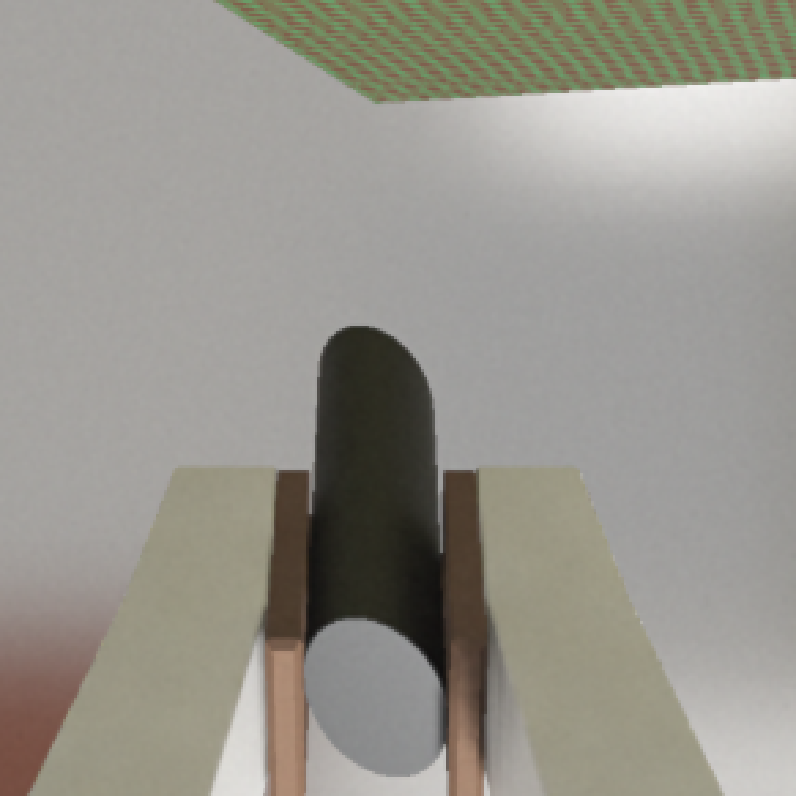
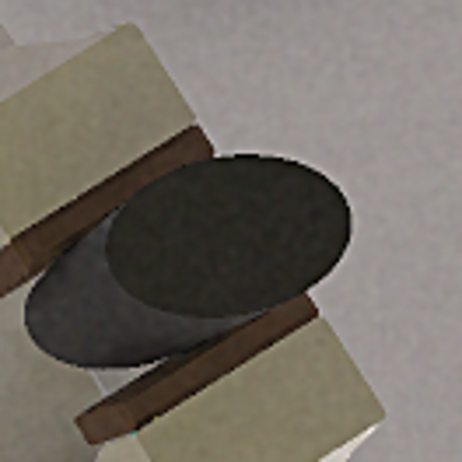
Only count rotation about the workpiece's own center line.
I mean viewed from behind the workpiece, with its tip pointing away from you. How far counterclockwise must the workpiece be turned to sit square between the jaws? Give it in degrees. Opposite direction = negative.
-22
